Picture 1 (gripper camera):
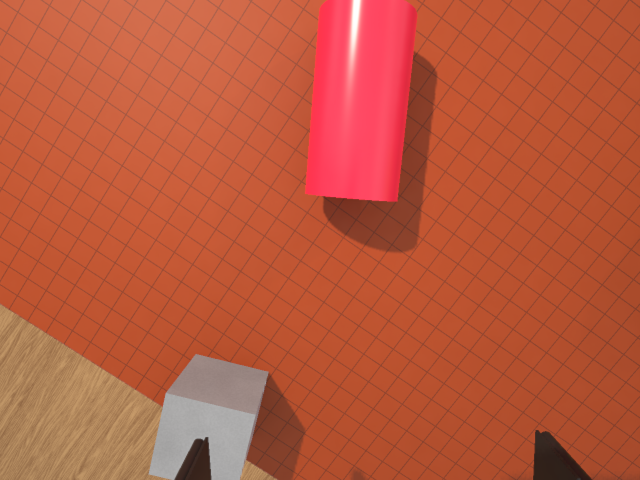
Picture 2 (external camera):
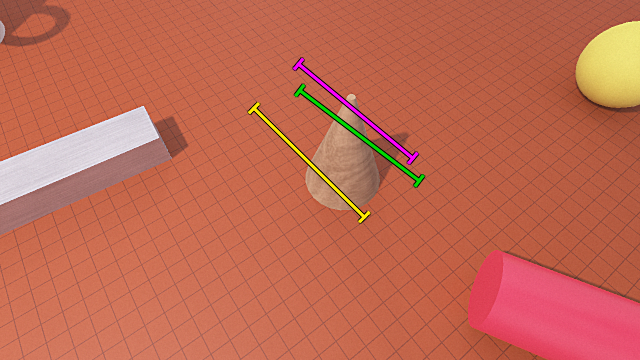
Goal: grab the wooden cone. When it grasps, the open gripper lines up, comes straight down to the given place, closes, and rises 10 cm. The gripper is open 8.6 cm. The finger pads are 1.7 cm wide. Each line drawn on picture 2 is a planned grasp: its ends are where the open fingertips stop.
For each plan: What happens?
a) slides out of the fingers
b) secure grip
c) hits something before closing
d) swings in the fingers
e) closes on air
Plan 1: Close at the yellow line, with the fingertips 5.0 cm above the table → e
